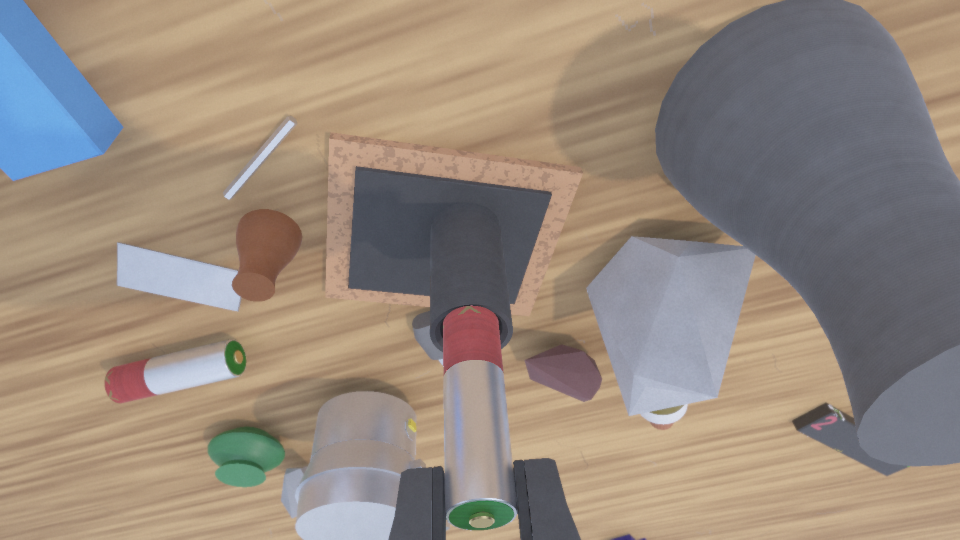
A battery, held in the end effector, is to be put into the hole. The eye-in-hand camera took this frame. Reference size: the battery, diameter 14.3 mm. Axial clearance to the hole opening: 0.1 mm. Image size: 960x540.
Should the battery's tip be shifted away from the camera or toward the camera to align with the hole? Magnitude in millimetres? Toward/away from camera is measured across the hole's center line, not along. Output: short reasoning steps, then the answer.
Tip at (470, 323), hole at (471, 332)
Gap along the axis ≈ 0.1 mm
Pushed straight in, it lands at (470, 323)
Its miss has a component of 9.9 px toward the camera
Scale that way ≈ 2.52 px/mm
Offset = 9.9 / 2.52 = 3.9 mm
Answer: 3.9 mm away
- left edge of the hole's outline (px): (440, 334)
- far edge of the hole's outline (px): (472, 352)
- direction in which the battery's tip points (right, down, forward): [-0.05, -0.69, 0.72]
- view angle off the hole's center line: 50°
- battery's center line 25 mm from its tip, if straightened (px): (475, 407)
